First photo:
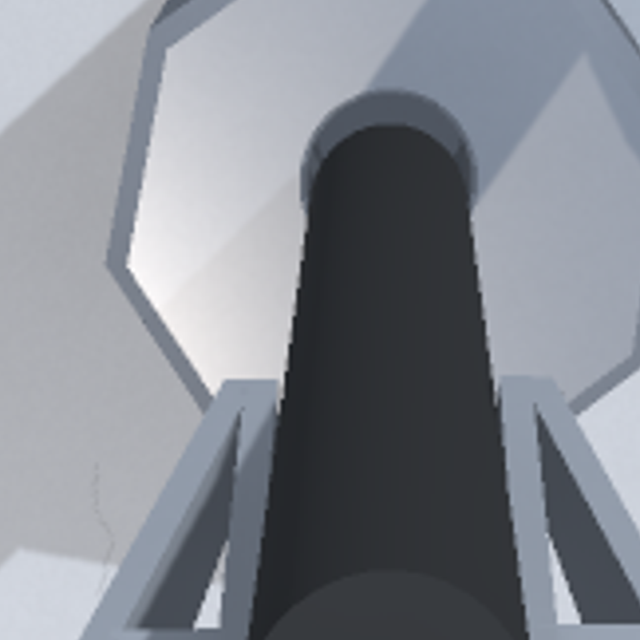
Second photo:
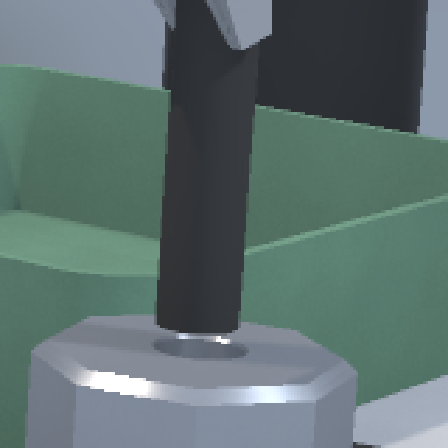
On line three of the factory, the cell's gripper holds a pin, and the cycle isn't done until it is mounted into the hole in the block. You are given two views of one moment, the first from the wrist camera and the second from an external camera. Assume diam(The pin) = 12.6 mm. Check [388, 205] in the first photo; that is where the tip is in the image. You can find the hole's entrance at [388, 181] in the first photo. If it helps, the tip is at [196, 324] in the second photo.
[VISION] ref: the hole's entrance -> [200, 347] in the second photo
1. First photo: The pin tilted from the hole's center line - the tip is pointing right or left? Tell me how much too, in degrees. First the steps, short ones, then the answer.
Tip at [388, 205]
50 mm back along its center line: [388, 468]
If it were straight, that would be at [388, 468]
The difference has a component of 0.0 px right
At about 18.47 px/mm, that's 0.0 / 18.47 = 0.0 mm
Its rear end leans asin(0.0 / 50) = 0° that way
=> 0 degrees
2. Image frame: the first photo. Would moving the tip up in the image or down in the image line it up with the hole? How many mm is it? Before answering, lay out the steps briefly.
Tip at [388, 205], hole at [388, 181]
Gap along the axis ≈ 3.7 mm
Pushed straight in, it lands at [388, 193]
Its miss has a component of 11.9 px down in the image
Scale that way ≈ 12.86 px/mm
Offset = 11.9 / 12.86 = 0.9 mm
=> up, 0.9 mm
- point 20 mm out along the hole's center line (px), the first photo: [388, 257]
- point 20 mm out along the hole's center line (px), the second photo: [209, 217]
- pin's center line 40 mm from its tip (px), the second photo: [214, 62]
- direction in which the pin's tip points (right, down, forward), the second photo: [-0.04, 0.98, 0.20]
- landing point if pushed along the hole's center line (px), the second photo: [195, 347]
